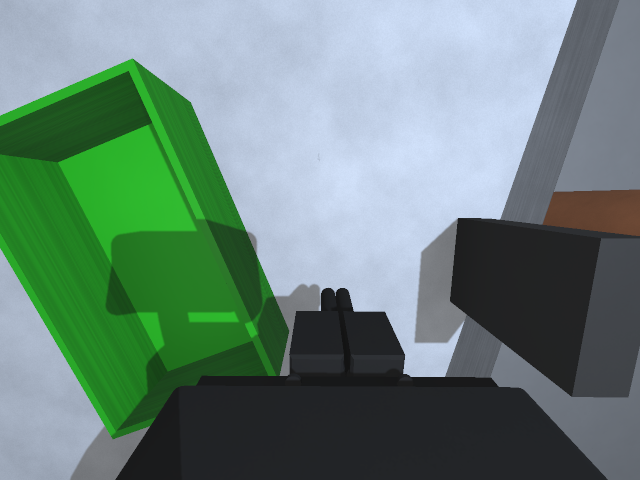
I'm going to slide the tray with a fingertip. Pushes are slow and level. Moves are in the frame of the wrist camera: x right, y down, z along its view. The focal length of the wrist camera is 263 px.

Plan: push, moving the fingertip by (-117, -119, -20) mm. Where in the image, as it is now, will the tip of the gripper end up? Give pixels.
(99, 68)

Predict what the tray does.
It slides, and turns counterclockwise by about 15° (seen from above).
